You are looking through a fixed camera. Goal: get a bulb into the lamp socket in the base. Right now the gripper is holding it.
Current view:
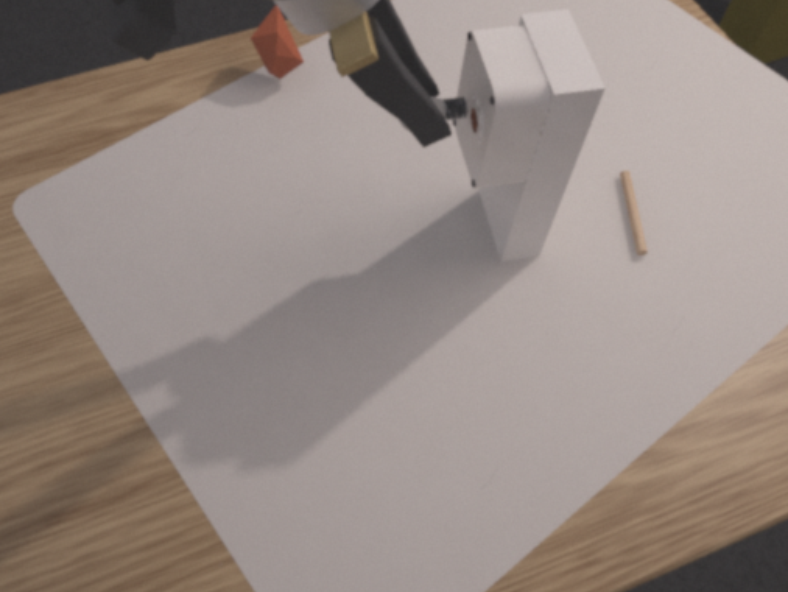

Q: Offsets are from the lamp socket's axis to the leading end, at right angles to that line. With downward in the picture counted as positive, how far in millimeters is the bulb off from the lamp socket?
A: -8.5 mm
